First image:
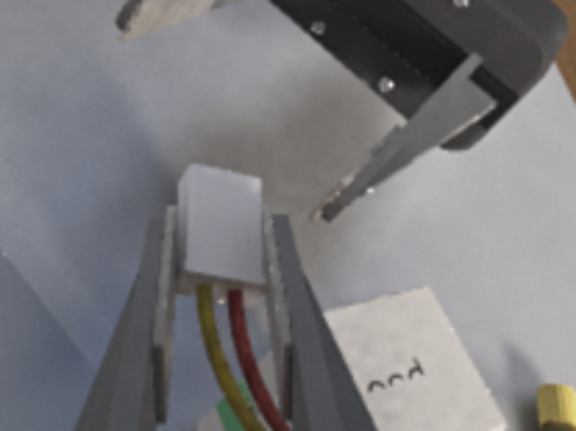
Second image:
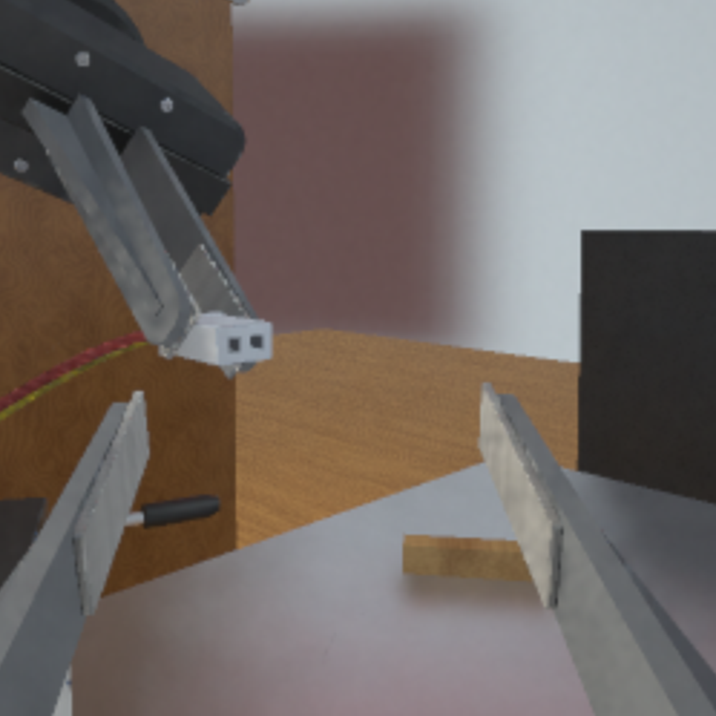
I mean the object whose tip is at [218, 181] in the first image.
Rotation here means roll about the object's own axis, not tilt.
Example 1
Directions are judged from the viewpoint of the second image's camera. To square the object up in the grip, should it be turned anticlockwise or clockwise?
clockwise
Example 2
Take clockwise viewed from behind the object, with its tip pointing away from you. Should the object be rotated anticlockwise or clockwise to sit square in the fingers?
anticlockwise
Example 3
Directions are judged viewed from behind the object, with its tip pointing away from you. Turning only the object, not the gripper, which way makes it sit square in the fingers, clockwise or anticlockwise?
anticlockwise
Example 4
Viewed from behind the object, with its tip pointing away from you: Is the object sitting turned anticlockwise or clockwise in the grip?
clockwise
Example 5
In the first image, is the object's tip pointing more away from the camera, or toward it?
away
